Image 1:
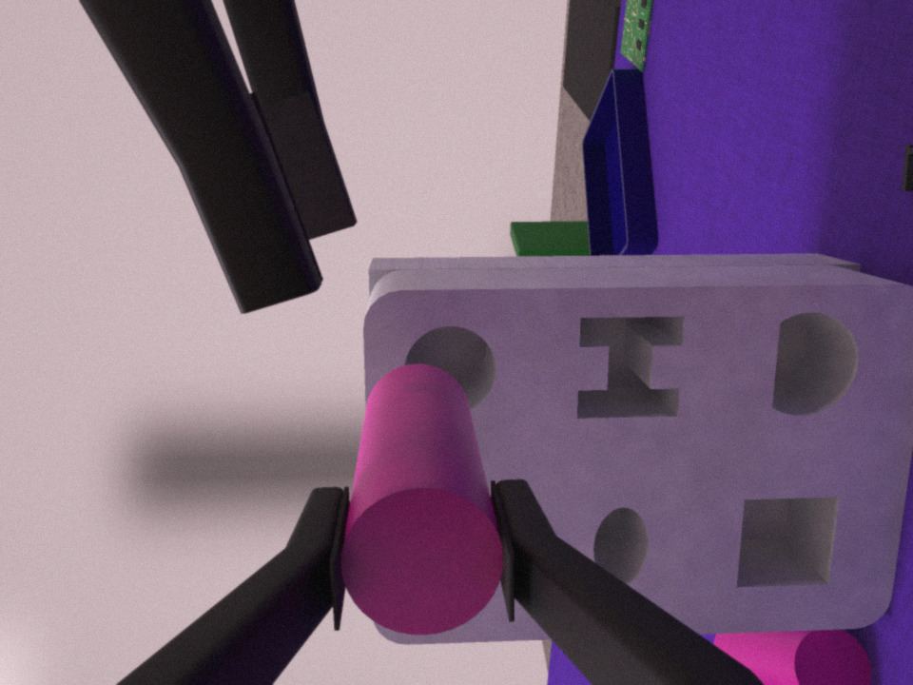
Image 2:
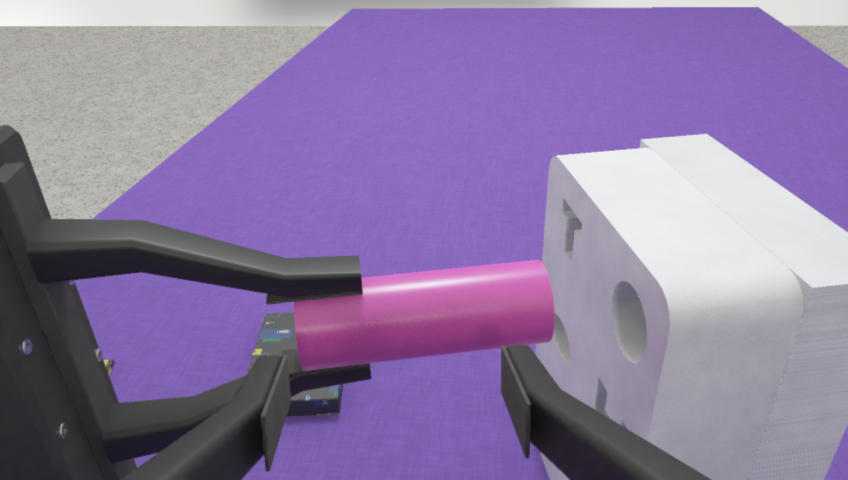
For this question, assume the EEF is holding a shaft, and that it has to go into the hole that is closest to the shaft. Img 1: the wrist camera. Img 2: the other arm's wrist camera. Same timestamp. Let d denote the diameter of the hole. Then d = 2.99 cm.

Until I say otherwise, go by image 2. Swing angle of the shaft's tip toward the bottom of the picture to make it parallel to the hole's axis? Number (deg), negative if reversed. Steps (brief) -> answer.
Tip at (541, 301)
50 mm back along its center line: (401, 316)
If it were straight, that would be at (401, 316)
The difference has a component of 0.0 px toward the top of the picture
At about 2.89 px/mm, that's 0.0 / 2.89 = 0.0 mm
Its tail end leans asin(0.0 / 50) = 0° that way
Answer: 0
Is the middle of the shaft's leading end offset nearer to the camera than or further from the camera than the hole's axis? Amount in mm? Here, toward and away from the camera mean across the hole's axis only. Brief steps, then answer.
Image 2: tip at (541, 301), hole at (628, 321)
Image 1: tip at (417, 413), hole at (450, 371)
Let g be the gap along the axis, d the offset away from image 2's camera, and s the offset downward in image 2
s ≈ -10.6 mm
In image 2 it looks 28.0 mm out along the axis: 0.92 g + 0.38 d + 0.01 s = 28.0
In image 1 it looks 10.1 mm out along the axis: 0.27 g + 0.84 d - 0.46 s = 10.1
Solving: g = 32.3 mm, d = -4.2 mm
Answer: 4.2 mm nearer
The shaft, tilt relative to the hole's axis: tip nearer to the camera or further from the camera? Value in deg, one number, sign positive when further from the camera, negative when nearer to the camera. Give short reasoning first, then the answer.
If it were straight, the shaft would be seen about 75° from end-on
It's seen about 75° from end-on
Its tail end leans 75 - 75 = 0°
Answer: 0
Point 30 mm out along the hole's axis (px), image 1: (455, 399)
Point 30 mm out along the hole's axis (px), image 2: (548, 330)
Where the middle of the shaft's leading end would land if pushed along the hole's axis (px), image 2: (628, 291)
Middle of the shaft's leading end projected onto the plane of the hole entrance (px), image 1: (416, 382)
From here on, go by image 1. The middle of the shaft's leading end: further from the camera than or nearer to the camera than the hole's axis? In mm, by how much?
2.4 mm further
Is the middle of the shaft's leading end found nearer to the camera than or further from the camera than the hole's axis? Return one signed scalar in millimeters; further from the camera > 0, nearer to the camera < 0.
2.4
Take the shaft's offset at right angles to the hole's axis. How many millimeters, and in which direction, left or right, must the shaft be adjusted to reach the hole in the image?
11.2 mm, right
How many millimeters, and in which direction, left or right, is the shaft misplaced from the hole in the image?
11.2 mm, left
